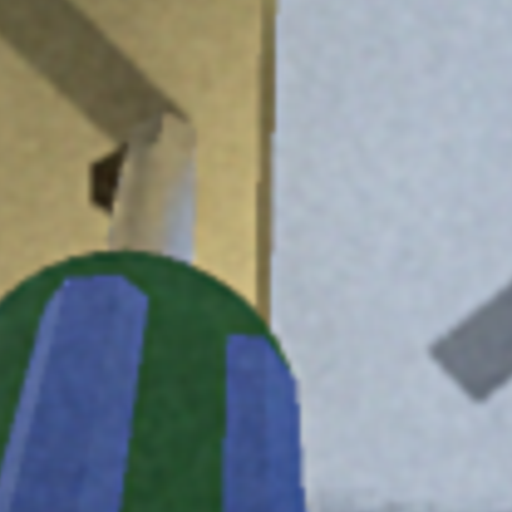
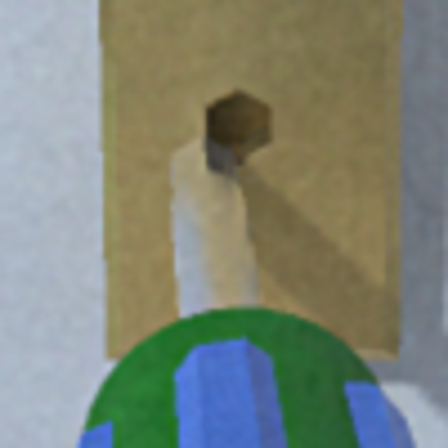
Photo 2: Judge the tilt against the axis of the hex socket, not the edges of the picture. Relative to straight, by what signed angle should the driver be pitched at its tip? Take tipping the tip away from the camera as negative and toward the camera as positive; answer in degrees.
-2°
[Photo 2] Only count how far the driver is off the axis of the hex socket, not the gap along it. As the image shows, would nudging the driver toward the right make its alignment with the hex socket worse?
No
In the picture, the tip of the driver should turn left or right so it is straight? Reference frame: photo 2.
right
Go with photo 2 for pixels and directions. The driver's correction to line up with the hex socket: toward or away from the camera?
Toward
